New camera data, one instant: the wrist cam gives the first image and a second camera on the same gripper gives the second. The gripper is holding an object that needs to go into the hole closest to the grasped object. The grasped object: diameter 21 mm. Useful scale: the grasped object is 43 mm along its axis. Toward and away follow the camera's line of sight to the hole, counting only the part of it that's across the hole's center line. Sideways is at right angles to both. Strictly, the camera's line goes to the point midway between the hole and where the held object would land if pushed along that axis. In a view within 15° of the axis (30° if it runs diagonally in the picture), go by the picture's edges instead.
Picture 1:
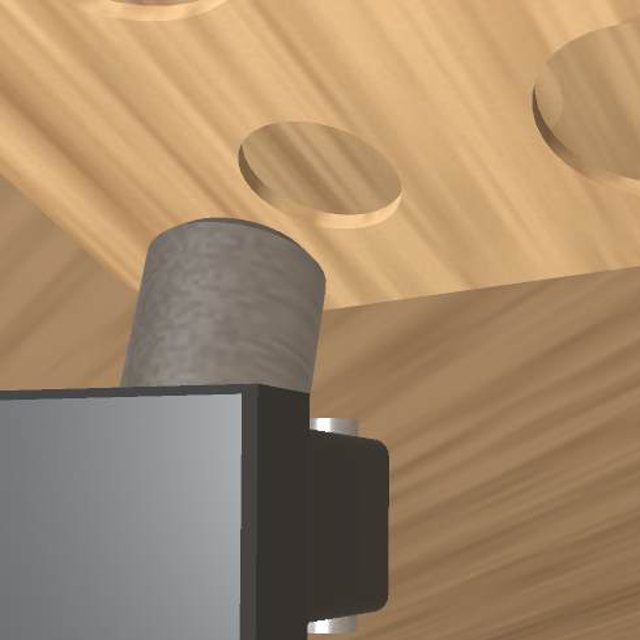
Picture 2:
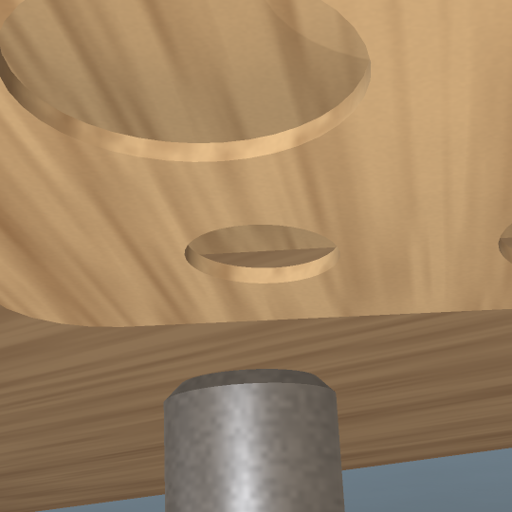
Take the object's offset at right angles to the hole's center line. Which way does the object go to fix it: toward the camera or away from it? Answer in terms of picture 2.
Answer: Away from the camera, 10 mm.

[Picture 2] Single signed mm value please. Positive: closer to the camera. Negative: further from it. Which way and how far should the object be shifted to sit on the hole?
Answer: -10

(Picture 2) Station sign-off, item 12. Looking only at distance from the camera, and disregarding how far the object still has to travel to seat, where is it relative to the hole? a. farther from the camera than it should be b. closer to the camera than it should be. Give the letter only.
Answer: b

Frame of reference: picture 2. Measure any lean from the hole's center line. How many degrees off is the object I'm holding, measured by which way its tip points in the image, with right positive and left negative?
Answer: -3°

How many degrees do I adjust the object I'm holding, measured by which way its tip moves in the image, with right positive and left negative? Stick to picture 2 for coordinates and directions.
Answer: 3°

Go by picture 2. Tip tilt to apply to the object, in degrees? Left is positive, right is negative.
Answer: -3°

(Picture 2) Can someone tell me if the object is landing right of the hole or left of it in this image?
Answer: It's landing left of it.

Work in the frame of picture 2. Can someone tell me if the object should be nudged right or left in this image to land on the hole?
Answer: It should be nudged right.

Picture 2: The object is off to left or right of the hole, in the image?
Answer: Left

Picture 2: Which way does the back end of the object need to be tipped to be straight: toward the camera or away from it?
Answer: The back end needs to be tipped toward the camera.

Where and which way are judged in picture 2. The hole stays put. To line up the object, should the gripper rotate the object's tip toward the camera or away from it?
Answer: Rotate the tip 5° away from the camera.
